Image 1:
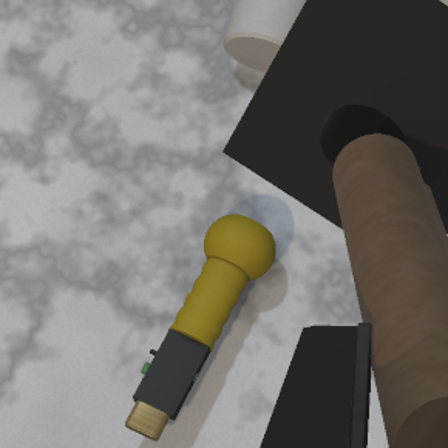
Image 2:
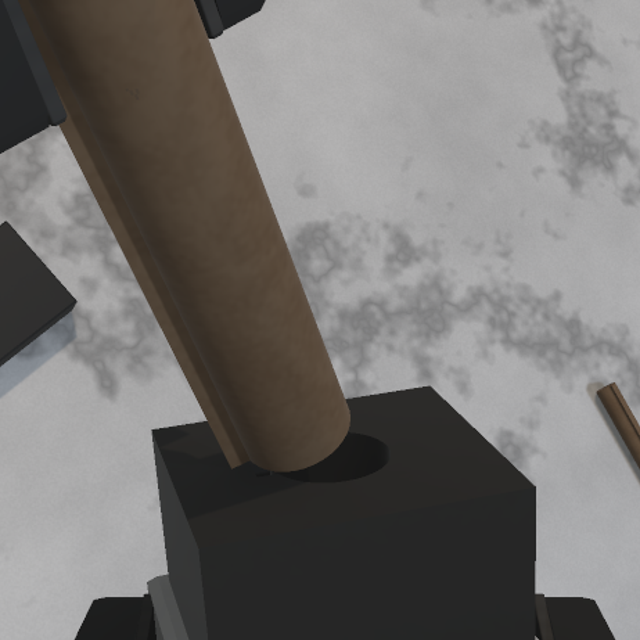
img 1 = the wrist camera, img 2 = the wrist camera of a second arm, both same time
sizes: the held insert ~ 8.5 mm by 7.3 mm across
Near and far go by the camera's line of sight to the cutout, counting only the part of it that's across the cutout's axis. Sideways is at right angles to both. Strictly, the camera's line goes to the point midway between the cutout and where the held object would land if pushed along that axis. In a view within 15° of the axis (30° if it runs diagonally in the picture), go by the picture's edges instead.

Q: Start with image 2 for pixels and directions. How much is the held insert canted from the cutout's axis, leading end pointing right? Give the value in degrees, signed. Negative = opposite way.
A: 13
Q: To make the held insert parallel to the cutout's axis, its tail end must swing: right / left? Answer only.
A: Right
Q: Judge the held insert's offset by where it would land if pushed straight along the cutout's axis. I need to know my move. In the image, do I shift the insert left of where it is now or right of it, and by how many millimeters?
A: Right of it, 2.0 mm
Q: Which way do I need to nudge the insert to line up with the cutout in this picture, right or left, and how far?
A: Right, 2.0 mm
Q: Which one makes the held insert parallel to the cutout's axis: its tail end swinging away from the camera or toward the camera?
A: Away
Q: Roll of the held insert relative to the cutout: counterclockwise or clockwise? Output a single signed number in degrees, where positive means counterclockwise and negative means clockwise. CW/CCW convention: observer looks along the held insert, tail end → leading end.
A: 0
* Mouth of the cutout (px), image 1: (363, 145)
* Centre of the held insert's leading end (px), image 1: (374, 172)
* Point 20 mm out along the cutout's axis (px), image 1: (275, 279)
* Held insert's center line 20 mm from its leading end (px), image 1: (407, 288)
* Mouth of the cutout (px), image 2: (329, 456)
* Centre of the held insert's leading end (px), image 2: (296, 430)
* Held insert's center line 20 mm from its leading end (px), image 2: (191, 185)
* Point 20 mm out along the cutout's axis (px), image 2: (311, 150)
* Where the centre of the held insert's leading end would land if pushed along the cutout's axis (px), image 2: (298, 460)
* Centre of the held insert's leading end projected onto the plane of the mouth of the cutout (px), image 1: (382, 159)
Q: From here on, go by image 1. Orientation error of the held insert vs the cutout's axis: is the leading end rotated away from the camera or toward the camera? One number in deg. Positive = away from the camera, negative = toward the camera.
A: 20
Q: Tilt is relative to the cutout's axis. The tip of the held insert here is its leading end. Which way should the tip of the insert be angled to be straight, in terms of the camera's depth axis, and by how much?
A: Toward the camera, 20°
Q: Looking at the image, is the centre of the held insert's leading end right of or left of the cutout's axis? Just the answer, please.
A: Right
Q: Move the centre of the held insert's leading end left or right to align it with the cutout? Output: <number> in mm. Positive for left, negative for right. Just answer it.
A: 2.1
